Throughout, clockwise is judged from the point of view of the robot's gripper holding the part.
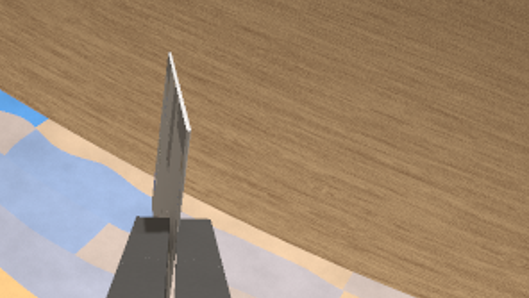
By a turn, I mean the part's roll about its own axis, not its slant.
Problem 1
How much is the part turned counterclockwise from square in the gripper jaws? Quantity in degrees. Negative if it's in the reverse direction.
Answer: -4
